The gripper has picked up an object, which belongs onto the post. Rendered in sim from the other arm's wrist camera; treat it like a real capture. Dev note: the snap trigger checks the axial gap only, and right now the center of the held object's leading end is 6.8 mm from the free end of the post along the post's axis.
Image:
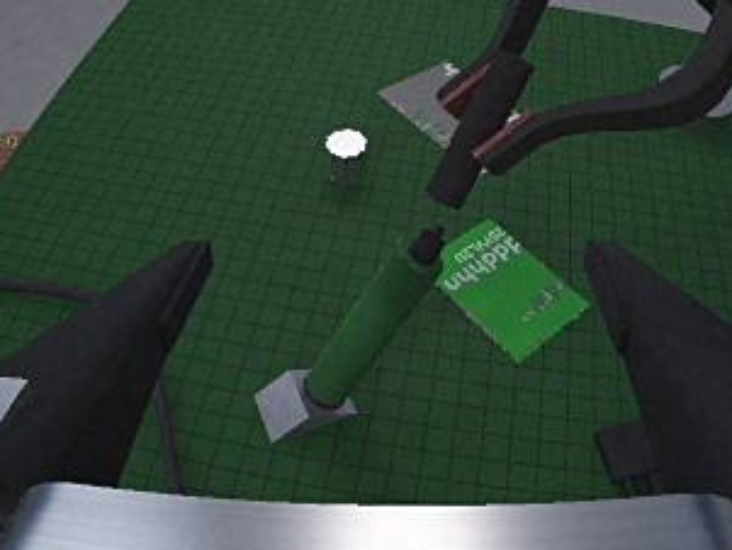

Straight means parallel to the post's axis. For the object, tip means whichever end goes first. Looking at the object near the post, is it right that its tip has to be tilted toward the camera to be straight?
No
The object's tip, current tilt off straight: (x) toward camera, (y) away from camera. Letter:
x
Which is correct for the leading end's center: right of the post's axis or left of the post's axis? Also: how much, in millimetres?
4.8 mm left
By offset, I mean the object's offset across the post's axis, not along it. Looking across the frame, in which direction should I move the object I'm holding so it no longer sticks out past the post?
To the right.
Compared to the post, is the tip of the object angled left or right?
Right.
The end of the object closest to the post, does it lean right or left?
It leans right.
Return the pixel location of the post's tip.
[440, 228]
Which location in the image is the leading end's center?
[443, 198]
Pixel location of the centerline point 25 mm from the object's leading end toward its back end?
[477, 132]
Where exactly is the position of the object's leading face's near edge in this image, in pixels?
[439, 203]
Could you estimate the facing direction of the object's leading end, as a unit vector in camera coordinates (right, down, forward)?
[-0.42, 0.84, 0.35]
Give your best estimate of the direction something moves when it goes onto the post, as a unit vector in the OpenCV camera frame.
[-0.50, 0.73, 0.47]
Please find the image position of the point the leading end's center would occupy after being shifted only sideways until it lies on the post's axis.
[451, 212]
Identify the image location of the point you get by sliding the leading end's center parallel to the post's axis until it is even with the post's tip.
[433, 213]
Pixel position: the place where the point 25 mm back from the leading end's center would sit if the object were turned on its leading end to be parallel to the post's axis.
[484, 139]
